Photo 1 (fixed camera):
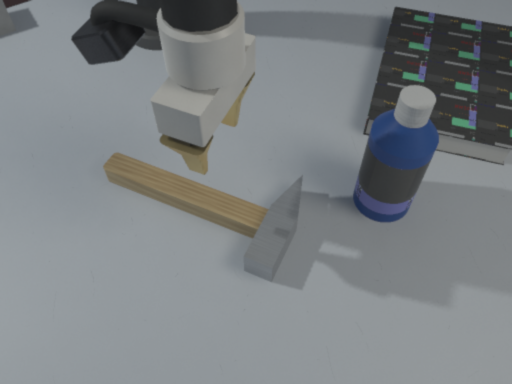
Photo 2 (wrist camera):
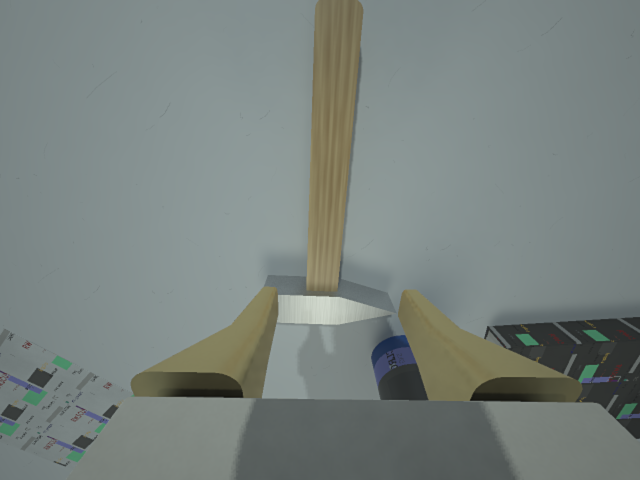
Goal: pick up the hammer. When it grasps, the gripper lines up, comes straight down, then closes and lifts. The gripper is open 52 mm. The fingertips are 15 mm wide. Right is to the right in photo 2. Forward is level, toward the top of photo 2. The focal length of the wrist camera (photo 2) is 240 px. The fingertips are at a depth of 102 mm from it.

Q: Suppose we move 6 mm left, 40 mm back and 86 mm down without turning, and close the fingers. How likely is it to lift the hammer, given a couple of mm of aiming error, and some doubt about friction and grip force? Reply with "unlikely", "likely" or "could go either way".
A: could go either way

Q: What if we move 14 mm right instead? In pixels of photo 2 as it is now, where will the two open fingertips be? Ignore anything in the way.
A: (310, 300) and (432, 303)

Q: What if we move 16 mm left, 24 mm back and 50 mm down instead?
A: (267, 282) and (346, 283)

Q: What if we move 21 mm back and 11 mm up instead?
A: (277, 358) and (401, 359)

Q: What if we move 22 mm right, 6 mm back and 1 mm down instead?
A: (329, 309) and (446, 311)
